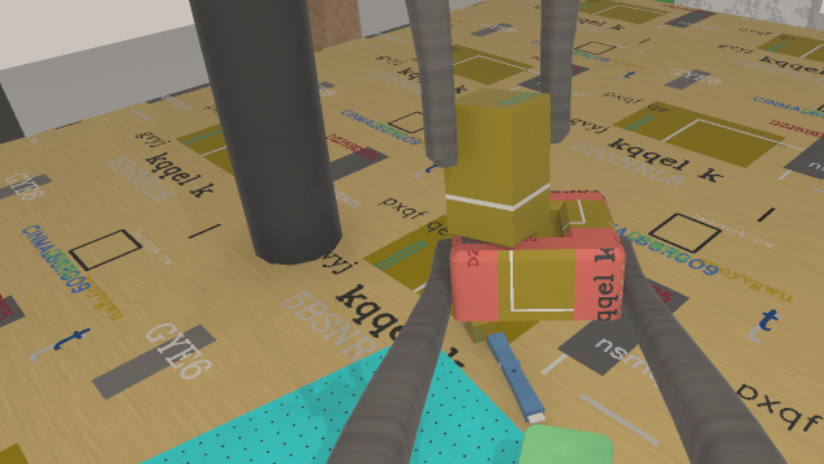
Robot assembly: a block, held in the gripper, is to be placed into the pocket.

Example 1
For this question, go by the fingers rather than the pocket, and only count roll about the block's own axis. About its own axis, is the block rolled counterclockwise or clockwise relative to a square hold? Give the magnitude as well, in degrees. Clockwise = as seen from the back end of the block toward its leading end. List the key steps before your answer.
Across its leading end, its midline runs from [470, 222] to [530, 234]
Square in the fingers, that would run from [482, 217] to [517, 240]
So it's rolled about 29° counterclockwise
Answer: counterclockwise, 29°
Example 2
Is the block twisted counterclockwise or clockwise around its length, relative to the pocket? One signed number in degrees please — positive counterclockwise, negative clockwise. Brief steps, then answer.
Across its leading end, its midline runs from [470, 222] to [530, 234]
Matched to the pocket, that would run from [464, 229] to [534, 227]
So it's rolled about 30° clockwise
Answer: -30
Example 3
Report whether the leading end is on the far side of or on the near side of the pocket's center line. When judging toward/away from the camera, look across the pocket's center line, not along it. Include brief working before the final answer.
Leading end at [499, 228], pocket at [523, 218]
Gap along the axis ≈ 0.5 mm
Pushed straight in, it lands at [499, 230]
Its miss has a component of 11.4 px to the near side
Scale that way ≈ 1.86 px/mm
Offset = 11.4 / 1.86 = 6.1 mm
Answer: near side
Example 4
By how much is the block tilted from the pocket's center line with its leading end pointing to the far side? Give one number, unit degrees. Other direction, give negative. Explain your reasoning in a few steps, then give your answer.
Leading end at [499, 228]
20 mm back along its center line: [497, 137]
If it were straight, that would be at [497, 138]
The difference has a component of 0.8 px to the far side
At about 1.44 px/mm, that's 0.8 / 1.44 = 0.6 mm
Its back end leans asin(0.6 / 20) = 2° that way, so its leading end points to the near side
Answer: -2
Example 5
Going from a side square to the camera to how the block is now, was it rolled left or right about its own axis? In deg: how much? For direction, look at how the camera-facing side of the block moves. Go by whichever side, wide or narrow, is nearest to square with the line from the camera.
left, 31°
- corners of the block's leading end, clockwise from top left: [451, 234], [488, 211], [546, 222], [512, 248]
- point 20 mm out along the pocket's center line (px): [522, 131]
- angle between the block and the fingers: 3°
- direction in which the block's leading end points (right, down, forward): [0.04, 0.90, 0.43]
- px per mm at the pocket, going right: 4.5
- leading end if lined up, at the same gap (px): [523, 216]
